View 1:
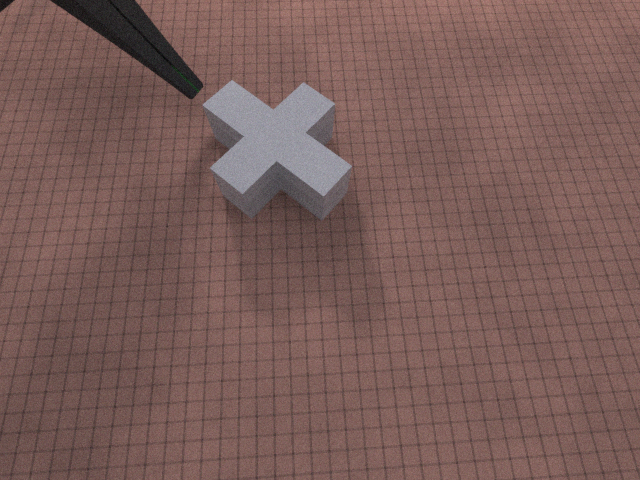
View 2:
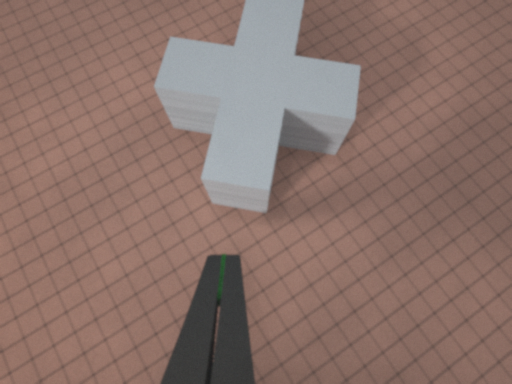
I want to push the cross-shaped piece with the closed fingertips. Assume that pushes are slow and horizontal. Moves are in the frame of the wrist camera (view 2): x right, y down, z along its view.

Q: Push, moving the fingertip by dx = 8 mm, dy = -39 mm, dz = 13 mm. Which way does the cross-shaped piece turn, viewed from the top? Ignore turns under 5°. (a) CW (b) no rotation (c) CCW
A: b
